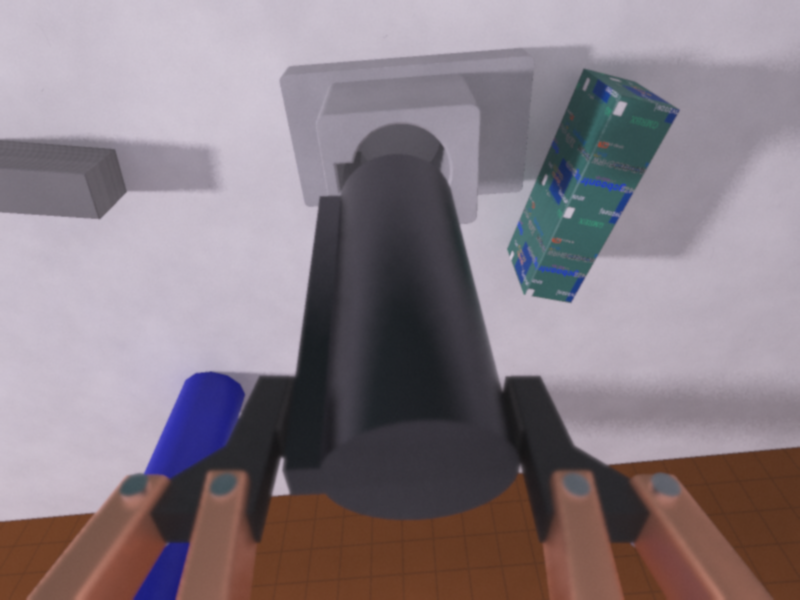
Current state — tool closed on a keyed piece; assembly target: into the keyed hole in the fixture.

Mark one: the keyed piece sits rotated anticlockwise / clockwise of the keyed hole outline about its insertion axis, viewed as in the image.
clockwise
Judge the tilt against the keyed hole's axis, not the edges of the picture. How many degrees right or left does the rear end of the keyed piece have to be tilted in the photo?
2° left.
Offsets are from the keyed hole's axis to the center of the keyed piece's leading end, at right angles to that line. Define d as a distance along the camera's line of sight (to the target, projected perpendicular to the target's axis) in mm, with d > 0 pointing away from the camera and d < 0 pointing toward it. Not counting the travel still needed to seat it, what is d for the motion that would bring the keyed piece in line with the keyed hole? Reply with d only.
5.7
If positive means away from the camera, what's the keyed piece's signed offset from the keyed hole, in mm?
-5.7 mm
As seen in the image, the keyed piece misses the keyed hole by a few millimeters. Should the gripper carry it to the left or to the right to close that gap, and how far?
To the right, 2.5 mm
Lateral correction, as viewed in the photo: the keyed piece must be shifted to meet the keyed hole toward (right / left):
Right
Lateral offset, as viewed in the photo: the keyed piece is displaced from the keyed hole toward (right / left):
Left
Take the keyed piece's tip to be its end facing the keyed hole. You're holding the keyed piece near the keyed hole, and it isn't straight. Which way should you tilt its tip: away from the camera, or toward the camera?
away
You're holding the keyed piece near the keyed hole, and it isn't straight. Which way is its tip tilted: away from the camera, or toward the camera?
toward
